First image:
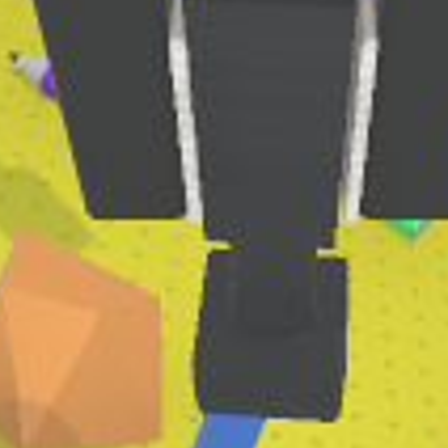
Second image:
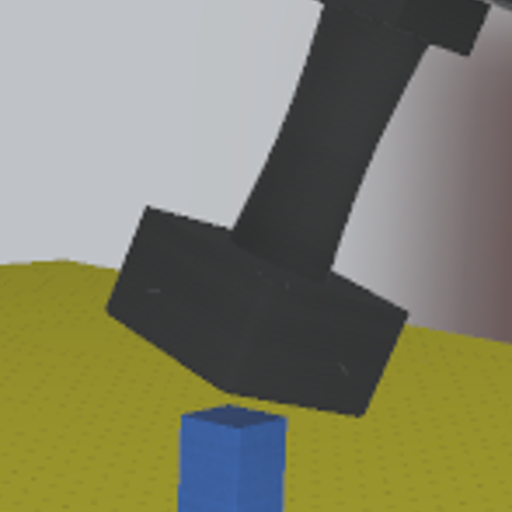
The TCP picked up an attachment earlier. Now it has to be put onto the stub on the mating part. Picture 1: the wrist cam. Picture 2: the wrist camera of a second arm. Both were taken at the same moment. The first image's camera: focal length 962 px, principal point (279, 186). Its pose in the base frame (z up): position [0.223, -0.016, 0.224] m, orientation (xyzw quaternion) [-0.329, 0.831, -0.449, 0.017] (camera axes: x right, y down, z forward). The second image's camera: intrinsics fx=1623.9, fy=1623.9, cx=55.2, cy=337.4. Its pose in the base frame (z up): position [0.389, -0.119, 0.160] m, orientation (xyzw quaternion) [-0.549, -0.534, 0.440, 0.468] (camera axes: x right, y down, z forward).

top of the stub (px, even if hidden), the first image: (254, 366)
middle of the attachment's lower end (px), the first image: (273, 354)
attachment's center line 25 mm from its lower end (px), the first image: (273, 241)
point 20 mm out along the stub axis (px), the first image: (296, 257)
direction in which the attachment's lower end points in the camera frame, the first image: [-0.01, 0.62, 0.78]
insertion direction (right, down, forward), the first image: [-0.27, 0.76, 0.60]
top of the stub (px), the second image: (233, 416)
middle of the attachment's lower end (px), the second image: (232, 364)
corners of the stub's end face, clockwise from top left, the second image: (178, 414), (229, 404), (288, 417), (238, 428)
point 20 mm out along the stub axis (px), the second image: (242, 182)
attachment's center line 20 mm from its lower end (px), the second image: (323, 147)
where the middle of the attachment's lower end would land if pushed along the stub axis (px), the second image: (230, 411)
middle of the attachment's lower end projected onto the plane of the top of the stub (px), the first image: (264, 374)
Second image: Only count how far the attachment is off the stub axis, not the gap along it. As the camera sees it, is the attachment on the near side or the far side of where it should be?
the far side
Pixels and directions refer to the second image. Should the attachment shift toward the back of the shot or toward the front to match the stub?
Toward the front
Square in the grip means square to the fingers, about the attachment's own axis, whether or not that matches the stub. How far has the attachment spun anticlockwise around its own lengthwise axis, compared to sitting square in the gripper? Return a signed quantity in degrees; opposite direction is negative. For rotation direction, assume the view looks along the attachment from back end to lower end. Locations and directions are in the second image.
-4
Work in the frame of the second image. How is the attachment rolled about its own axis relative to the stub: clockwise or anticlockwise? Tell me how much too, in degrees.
8 degrees clockwise
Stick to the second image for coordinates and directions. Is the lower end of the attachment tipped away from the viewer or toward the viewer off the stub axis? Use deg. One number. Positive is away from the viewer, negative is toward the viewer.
1
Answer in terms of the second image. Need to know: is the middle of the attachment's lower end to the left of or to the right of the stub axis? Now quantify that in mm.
0.3 mm left
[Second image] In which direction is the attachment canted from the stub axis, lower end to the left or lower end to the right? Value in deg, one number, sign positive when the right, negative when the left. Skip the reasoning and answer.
-20
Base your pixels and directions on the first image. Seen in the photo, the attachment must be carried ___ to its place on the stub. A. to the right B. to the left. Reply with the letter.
B
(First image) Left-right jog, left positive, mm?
1.7 mm
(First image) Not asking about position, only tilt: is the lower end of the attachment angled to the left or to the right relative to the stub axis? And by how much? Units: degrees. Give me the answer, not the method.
11 degrees right
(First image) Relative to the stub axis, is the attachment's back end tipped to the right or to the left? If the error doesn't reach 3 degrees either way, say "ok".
left
